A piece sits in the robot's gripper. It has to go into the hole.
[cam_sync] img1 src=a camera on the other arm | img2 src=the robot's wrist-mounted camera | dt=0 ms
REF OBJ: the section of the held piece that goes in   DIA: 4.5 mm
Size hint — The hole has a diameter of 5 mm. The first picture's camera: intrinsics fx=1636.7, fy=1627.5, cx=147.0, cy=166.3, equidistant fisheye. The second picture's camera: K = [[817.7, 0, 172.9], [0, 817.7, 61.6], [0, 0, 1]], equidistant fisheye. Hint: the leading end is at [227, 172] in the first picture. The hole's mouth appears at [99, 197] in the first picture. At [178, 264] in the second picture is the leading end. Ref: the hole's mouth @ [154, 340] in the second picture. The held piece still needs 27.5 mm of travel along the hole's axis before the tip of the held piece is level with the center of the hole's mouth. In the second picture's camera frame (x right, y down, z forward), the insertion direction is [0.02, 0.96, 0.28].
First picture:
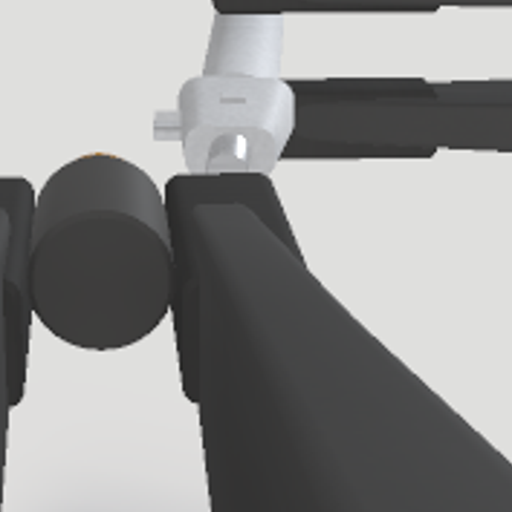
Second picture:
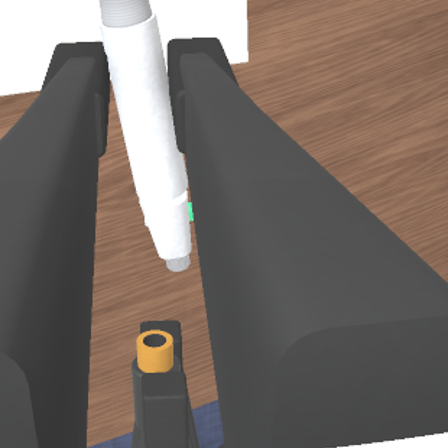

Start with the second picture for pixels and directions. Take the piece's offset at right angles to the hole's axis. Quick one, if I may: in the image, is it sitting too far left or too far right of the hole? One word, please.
right
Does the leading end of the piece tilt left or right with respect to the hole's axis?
Right
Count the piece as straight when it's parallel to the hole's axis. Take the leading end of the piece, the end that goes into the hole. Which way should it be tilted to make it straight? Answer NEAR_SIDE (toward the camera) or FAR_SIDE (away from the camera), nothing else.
NEAR_SIDE
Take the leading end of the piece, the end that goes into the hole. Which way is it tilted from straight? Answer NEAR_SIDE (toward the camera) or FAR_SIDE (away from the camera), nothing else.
FAR_SIDE
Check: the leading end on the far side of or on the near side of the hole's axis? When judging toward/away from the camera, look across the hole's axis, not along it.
Near side
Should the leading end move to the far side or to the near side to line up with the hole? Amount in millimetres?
Far side, 13.3 mm
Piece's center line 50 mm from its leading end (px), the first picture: [248, 26]
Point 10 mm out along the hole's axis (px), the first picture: [99, 169]
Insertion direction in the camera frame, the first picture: [0.03, 0.25, -0.97]
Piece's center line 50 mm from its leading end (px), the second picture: [128, 24]
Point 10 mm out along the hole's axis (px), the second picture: [153, 303]
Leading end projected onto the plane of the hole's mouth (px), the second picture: [181, 376]
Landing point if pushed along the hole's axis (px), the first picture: [251, 249]
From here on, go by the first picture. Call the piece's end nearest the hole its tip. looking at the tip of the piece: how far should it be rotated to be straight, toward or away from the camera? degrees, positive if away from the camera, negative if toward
-7°
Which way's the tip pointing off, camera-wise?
Away from the camera.
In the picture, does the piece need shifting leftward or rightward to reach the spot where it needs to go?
It needs shifting leftward.
